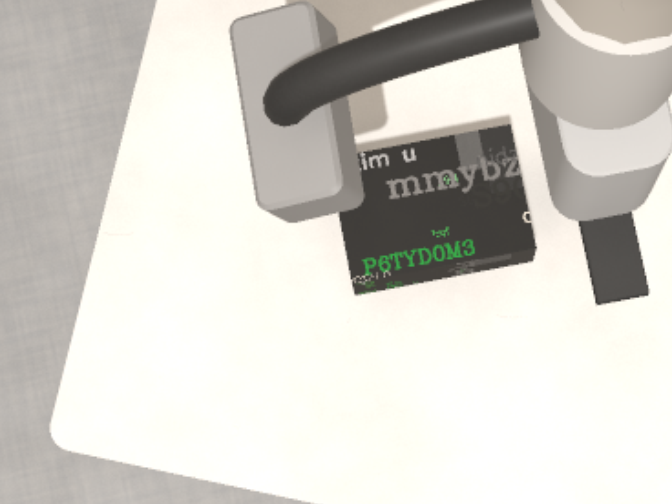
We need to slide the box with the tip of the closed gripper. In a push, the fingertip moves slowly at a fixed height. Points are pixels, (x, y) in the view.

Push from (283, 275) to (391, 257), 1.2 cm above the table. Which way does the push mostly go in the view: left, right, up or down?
right

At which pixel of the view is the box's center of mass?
(432, 210)

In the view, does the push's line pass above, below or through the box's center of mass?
Below it

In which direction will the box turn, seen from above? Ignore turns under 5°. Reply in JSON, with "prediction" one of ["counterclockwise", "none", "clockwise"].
{"prediction": "counterclockwise"}
